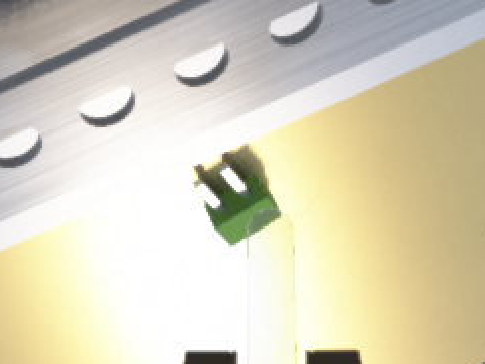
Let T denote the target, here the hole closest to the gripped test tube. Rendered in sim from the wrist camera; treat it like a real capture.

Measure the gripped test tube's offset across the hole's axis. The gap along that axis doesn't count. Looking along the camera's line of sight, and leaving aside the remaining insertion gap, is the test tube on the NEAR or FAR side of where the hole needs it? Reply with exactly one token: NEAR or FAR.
FAR

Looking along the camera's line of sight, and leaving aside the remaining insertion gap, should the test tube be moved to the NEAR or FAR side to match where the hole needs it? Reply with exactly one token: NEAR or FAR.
NEAR

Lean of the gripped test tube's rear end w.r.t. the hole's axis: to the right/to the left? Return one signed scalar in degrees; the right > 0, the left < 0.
-21
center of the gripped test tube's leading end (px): [270, 213]
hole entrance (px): [202, 64]
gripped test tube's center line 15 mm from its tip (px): [270, 286]
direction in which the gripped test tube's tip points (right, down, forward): [0.02, -0.89, 0.46]
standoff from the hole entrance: 34.8 mm
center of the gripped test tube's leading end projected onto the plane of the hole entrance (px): [203, 77]
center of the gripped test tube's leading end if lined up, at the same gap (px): [269, 201]
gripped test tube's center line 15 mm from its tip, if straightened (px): [303, 280]
